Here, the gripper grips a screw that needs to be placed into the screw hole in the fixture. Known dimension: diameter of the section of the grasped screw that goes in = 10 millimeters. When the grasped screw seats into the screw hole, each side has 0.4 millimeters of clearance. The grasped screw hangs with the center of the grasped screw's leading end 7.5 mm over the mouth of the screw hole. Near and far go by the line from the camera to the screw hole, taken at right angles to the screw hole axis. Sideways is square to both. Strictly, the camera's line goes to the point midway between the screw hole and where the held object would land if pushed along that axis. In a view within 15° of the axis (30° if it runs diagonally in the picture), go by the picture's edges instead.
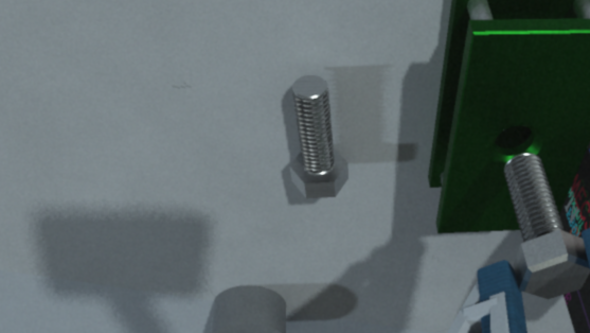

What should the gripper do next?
It's lined up and straight, so guide it straight in.
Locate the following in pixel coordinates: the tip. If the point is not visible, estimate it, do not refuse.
(522, 165)
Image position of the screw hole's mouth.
(515, 146)
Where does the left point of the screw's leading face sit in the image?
(504, 171)
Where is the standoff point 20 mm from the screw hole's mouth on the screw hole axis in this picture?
(532, 201)
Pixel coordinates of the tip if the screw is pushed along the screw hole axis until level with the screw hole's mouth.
(516, 146)
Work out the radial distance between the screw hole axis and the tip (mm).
0.1 mm
